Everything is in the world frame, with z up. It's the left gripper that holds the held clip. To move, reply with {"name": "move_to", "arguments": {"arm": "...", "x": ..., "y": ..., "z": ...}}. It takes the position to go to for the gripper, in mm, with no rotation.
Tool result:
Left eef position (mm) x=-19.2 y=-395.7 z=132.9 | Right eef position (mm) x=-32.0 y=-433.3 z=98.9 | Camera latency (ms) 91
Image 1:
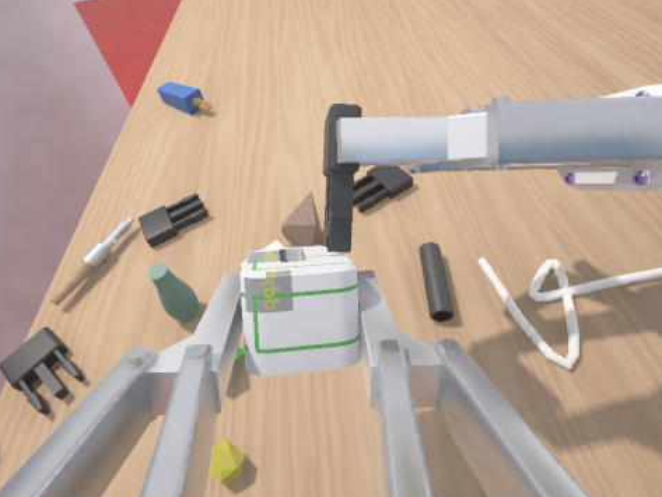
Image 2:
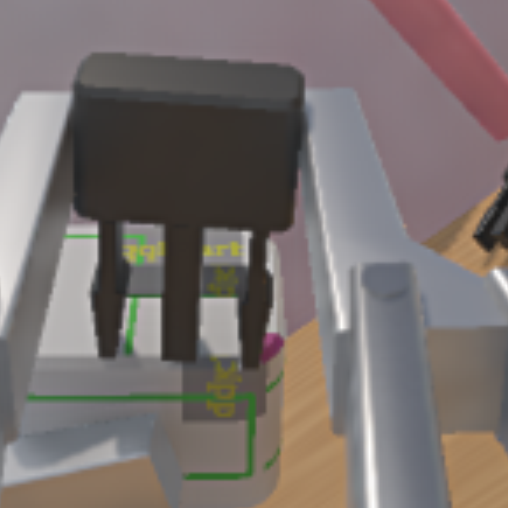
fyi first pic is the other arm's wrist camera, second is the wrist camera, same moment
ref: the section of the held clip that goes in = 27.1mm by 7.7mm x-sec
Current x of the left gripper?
-19.2 mm
